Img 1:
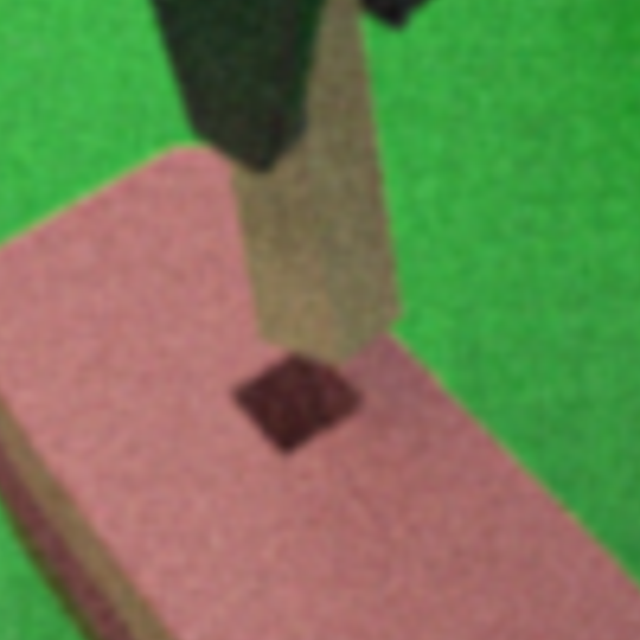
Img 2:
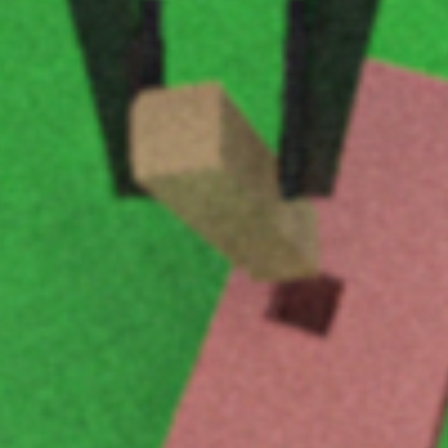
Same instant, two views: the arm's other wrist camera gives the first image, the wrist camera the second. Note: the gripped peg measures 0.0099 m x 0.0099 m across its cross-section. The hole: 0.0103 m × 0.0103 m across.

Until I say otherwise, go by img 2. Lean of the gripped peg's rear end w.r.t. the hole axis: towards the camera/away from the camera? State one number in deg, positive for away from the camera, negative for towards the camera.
-15

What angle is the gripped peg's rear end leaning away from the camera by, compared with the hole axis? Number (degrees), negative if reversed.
-15

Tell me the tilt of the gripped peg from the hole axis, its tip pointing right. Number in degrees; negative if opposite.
14

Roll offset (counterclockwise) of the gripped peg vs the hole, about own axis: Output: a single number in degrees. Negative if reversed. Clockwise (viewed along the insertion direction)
19

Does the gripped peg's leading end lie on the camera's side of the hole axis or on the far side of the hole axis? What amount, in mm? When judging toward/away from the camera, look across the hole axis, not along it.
3 mm to the far side

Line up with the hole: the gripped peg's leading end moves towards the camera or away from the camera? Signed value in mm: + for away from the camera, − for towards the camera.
-3

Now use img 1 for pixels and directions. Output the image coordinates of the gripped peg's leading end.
(331, 328)

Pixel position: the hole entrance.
(297, 396)

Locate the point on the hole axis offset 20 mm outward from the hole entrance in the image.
(267, 271)

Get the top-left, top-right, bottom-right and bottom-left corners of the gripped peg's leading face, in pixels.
(259, 340), (324, 292), (403, 316), (339, 366)

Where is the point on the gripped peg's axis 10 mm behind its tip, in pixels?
(317, 238)

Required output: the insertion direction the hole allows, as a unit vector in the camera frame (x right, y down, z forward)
[0.13, 0.74, 0.66]

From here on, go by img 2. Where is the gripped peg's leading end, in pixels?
(286, 246)

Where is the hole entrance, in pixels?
(304, 298)

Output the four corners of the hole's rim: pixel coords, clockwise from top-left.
(283, 260), (346, 279), (327, 337), (262, 317)

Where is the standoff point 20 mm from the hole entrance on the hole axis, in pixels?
(312, 236)

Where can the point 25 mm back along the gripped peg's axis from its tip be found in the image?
(242, 199)

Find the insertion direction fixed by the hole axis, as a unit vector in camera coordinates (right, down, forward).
[0.00, 0.55, 0.84]

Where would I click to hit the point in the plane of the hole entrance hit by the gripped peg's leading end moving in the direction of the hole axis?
(283, 278)

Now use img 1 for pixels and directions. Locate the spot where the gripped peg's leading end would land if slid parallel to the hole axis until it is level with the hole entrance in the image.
(344, 389)
